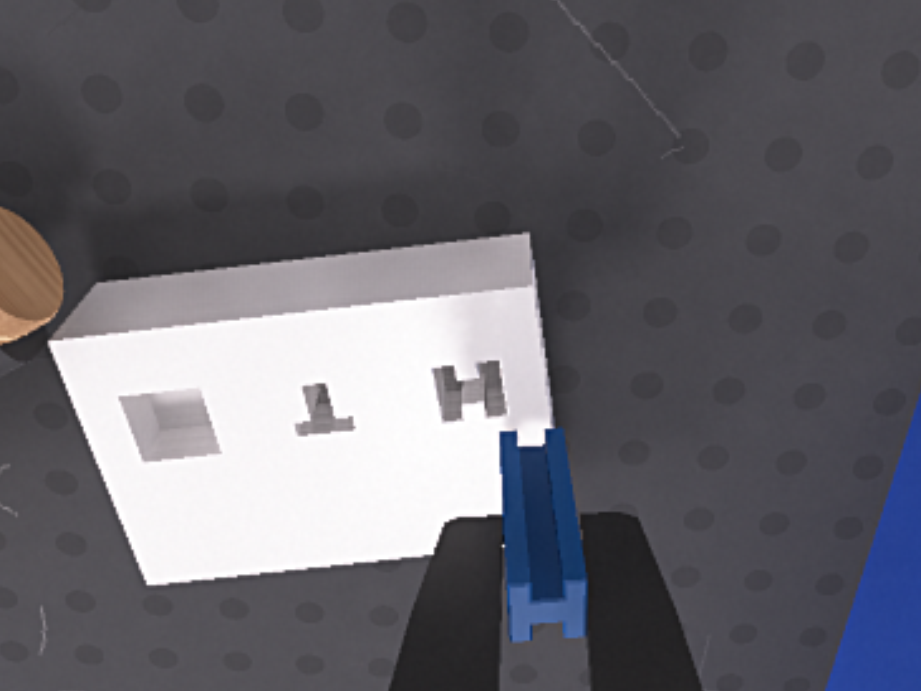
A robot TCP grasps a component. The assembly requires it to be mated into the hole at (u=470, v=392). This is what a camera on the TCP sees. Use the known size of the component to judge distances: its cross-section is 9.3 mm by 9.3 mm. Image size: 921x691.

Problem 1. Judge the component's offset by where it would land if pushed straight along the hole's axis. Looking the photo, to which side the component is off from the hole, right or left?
Right
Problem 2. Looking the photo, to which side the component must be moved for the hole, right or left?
Left
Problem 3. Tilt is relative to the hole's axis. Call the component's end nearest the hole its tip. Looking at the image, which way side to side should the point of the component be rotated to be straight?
Right
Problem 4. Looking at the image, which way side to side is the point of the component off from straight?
Left
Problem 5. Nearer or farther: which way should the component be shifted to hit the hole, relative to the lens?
Nearer
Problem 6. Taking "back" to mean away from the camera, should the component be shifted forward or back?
forward
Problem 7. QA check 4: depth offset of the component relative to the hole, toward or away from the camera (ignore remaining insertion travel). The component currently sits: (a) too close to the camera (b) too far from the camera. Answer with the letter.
b
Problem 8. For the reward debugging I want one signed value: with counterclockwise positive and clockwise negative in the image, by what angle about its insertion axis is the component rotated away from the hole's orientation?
-5°
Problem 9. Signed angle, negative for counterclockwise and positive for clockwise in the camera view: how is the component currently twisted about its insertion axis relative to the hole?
5°
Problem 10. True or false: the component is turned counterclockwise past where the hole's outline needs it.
False
